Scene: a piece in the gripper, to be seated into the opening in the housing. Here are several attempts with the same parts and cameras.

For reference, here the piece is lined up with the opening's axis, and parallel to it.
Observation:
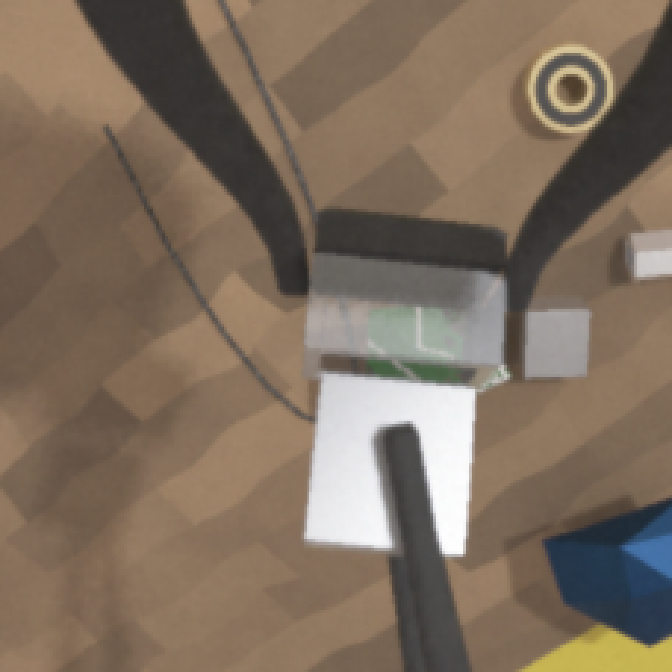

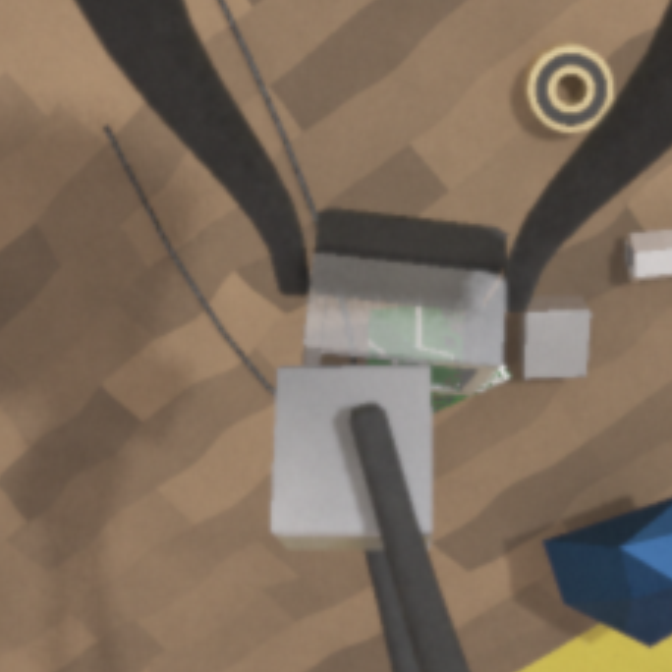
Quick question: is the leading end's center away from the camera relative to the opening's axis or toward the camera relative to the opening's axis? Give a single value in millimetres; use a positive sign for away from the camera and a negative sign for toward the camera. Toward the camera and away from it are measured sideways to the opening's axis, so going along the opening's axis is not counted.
-0.7

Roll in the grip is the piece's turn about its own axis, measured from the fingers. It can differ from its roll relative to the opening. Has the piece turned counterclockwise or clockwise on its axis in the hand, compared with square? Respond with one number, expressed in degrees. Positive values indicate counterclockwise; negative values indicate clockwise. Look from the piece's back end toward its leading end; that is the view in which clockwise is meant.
+8

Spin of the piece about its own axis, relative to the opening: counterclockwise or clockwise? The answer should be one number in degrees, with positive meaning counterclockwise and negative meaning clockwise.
+8
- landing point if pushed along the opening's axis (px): (357, 369)
